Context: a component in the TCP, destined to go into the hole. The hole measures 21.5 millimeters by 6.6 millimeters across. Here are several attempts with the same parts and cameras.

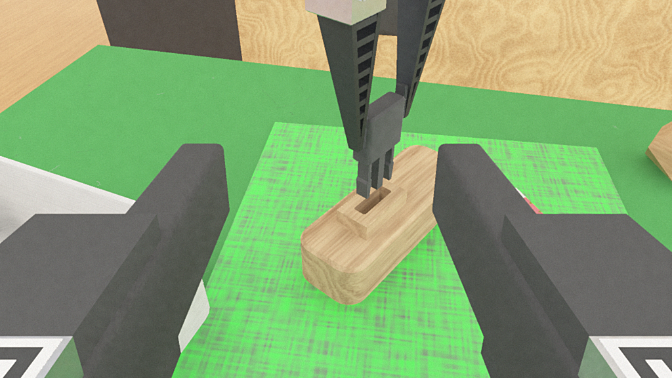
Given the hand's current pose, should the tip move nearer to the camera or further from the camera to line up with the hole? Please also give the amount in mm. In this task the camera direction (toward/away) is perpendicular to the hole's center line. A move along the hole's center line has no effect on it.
0 mm

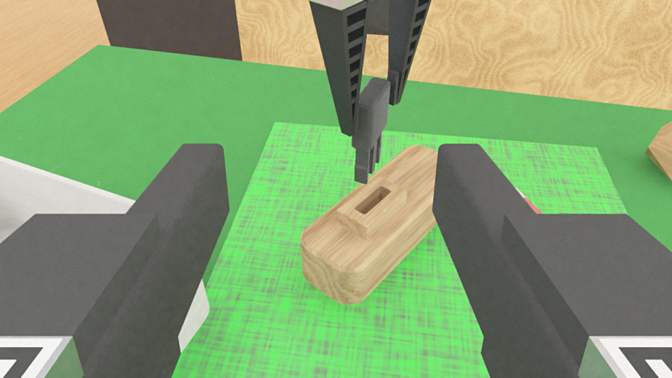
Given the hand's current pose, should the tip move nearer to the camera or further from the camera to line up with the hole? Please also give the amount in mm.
Nearer, 10 mm

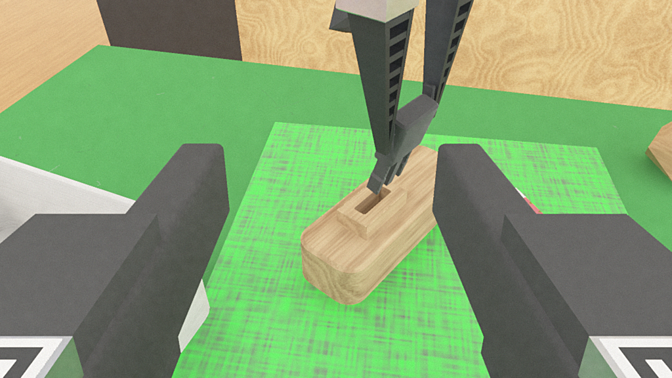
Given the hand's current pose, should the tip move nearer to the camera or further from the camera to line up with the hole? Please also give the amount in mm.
0 mm

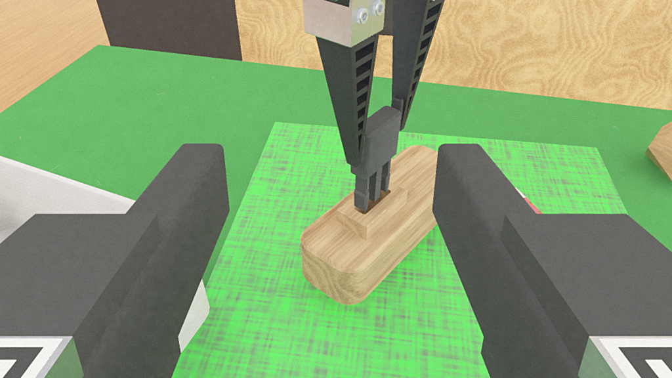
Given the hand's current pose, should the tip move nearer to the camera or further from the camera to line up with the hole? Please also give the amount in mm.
Further, 2 mm
